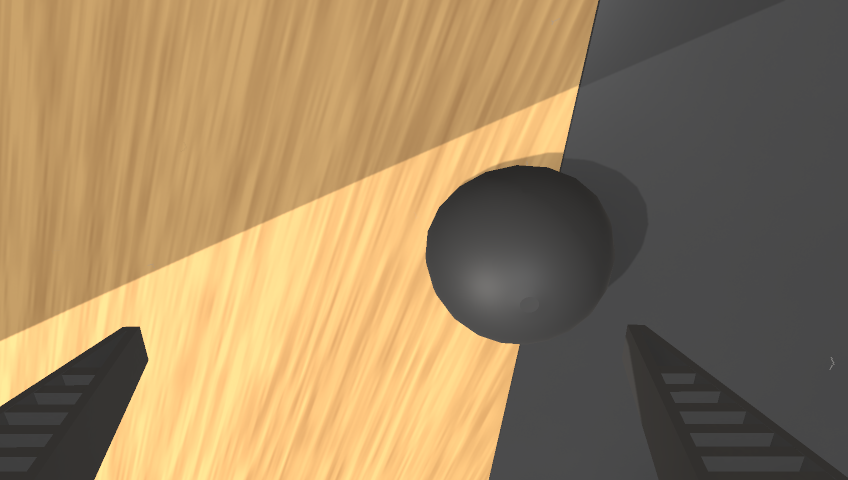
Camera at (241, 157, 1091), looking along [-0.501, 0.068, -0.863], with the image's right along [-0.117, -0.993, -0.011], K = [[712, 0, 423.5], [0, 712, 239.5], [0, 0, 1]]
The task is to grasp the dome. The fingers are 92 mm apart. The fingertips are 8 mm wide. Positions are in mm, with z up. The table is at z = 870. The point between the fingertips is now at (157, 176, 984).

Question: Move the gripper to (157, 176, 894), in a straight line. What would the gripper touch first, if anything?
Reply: Nothing

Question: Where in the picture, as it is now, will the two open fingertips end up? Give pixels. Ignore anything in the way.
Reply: (248, 154) and (554, 152)

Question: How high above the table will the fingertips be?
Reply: 24 mm

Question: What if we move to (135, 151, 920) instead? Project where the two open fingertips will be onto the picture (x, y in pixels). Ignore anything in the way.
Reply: (330, 254) and (657, 253)

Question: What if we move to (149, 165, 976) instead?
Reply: (220, 346) and (668, 345)

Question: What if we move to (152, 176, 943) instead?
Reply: (209, 255) and (584, 253)
